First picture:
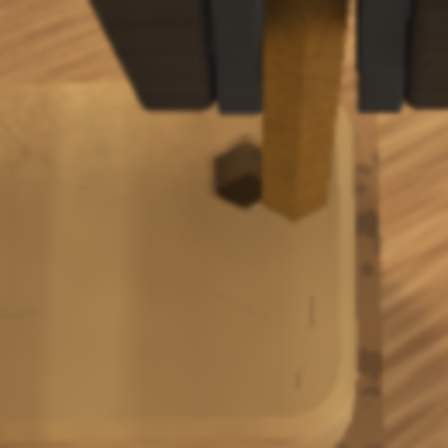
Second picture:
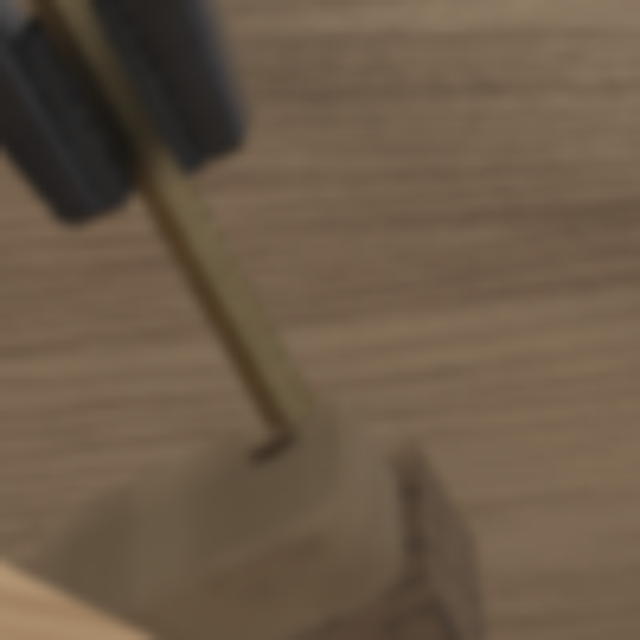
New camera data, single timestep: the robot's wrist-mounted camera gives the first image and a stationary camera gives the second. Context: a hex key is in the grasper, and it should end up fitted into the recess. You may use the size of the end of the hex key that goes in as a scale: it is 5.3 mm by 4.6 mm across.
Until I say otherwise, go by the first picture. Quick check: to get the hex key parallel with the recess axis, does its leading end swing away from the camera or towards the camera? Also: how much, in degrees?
2 deg towards
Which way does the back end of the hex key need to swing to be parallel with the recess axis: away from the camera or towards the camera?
Away
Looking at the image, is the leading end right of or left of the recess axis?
Right
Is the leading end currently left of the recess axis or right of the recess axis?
Right
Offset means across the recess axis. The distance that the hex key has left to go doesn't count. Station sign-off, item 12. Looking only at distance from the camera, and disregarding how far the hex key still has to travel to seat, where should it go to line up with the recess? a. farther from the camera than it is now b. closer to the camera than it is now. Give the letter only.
a
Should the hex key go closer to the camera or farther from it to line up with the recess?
Farther
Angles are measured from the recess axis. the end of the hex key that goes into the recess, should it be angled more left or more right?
right
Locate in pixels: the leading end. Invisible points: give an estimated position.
[294, 189]
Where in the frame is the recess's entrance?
[245, 172]
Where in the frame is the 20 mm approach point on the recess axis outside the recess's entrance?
[233, 47]
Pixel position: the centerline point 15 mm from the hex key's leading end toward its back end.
[299, 104]
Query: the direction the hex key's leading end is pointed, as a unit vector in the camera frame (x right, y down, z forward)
[-0.06, 0.16, 0.99]
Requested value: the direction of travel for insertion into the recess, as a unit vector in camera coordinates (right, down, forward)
[-0.03, 0.19, 0.98]
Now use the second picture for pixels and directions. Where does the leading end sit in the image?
[291, 416]
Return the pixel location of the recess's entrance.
[270, 447]
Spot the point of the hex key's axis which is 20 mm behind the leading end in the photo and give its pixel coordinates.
[193, 237]
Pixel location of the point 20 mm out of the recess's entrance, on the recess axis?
[166, 270]
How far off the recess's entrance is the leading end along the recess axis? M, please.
0.0028 m
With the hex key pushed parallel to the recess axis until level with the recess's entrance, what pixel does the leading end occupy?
[306, 441]
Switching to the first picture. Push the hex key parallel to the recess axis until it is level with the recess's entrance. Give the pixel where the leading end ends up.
[294, 204]
